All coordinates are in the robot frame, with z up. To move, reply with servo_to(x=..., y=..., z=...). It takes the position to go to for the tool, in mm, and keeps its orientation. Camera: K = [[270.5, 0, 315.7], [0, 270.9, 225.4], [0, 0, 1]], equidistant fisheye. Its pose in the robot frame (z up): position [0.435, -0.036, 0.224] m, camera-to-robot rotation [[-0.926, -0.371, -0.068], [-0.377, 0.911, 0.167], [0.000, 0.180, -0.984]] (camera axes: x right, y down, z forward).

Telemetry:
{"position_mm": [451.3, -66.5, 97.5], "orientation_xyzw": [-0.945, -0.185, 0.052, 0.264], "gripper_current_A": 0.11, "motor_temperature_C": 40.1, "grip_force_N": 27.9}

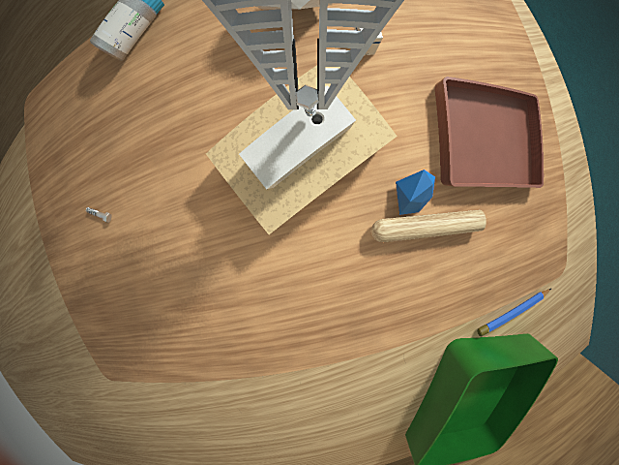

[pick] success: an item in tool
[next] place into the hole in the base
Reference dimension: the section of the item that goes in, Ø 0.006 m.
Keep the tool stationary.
servo_to(x=451.3, y=-66.5, z=97.5)
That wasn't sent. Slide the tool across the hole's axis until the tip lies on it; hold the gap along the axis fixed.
servo_to(x=446.9, y=-65.2, z=97.5)
